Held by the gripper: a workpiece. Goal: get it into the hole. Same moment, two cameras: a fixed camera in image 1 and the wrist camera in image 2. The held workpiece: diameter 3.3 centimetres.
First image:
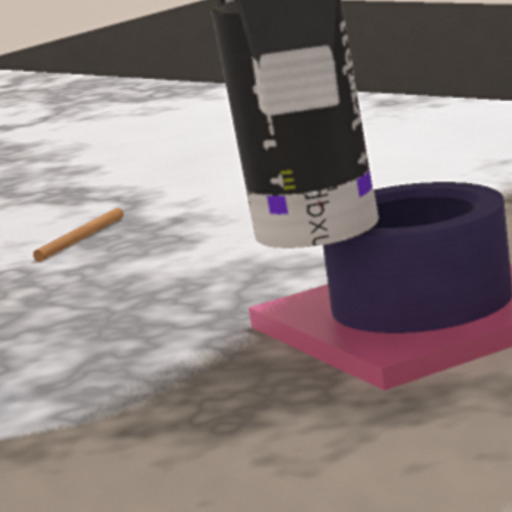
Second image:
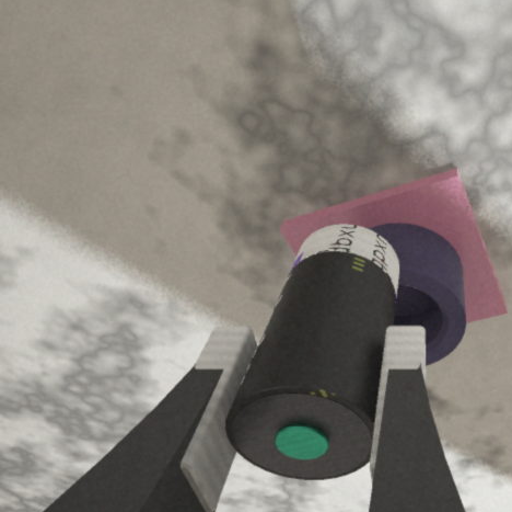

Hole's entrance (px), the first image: (411, 207)
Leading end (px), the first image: (316, 228)
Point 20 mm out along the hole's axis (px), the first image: (403, 137)
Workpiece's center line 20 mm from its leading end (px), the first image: (303, 156)
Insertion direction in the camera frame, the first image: [0.09, 0.94, 0.34]
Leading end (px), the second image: (349, 266)
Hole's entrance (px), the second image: (395, 323)
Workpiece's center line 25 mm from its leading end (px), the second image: (334, 320)
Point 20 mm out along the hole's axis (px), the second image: (391, 368)
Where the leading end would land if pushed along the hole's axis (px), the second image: (350, 261)
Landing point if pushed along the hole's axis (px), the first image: (318, 237)
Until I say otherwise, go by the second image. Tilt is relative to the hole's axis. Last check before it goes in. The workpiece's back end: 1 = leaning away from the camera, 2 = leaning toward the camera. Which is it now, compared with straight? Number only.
2
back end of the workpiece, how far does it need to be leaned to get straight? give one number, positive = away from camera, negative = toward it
+2°
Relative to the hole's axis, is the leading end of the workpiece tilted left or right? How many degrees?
0 degrees
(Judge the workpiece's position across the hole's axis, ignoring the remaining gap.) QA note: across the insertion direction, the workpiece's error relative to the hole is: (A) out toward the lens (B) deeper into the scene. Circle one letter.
A
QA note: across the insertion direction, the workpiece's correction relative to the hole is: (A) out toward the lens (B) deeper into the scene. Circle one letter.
B
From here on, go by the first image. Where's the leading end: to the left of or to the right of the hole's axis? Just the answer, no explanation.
Left
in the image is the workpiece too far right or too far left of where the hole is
too far left
